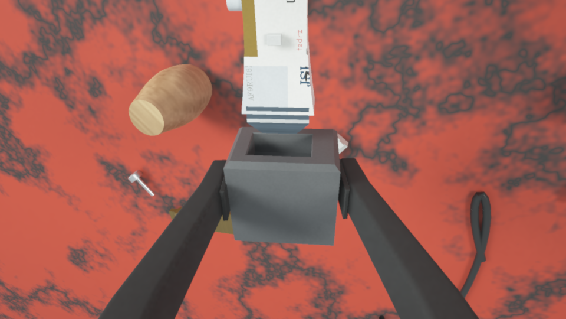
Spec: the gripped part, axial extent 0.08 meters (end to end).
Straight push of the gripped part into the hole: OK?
Yes. It's lined up and straight, so push it straight in.
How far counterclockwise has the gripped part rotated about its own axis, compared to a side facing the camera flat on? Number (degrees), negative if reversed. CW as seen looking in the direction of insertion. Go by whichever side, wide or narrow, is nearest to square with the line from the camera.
-6.7
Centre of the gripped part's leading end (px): [280, 128]
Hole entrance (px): [280, 143]
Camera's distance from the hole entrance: 14.2 cm
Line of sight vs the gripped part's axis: 60.4°
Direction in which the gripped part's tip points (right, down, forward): [0.02, 0.82, 0.57]
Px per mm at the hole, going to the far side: 1.3
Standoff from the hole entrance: 7.5 mm
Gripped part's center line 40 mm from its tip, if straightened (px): [276, 24]
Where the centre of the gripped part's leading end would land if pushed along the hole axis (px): [280, 143]
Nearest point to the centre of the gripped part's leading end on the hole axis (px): [280, 128]
